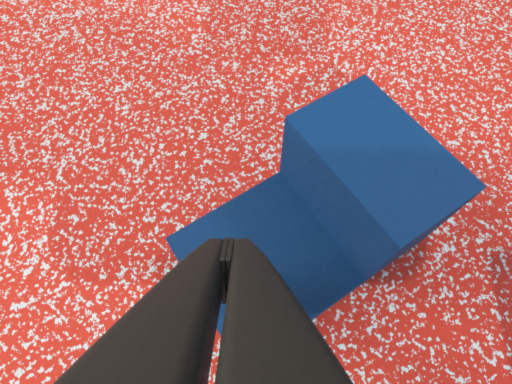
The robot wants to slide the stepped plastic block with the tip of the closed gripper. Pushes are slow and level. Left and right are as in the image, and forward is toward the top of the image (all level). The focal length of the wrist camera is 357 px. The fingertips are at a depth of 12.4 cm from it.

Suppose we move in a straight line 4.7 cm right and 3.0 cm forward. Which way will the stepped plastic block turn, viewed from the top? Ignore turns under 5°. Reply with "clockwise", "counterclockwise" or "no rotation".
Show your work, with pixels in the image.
The push goes from (229, 258) to (353, 182).
In the image, it goes mostly right.
The center of mass is at (331, 208). Projected to the push's height, it's at (338, 193).
The push's line passes through the center of mass.
Pushing right, through the center of mass, slides it with almost no turn.
Answer: no rotation

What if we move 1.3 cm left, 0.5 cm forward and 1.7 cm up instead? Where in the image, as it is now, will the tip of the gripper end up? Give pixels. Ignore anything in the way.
(184, 227)
